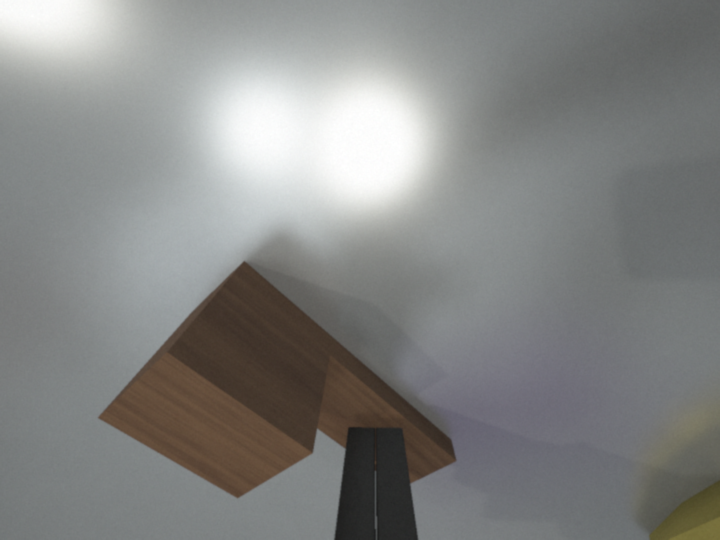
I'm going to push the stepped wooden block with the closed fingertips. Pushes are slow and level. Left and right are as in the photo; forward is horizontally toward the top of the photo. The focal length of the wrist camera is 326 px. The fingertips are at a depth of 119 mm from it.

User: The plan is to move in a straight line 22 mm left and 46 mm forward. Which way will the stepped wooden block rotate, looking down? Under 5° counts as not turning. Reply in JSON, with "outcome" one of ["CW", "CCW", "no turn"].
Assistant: {"outcome": "CCW"}

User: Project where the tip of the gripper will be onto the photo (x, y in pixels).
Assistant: [306, 346]

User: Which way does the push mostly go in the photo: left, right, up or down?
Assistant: up

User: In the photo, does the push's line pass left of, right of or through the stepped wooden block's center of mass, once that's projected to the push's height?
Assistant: Right of it

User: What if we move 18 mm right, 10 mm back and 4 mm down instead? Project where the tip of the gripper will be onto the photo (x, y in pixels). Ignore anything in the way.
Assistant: [421, 455]
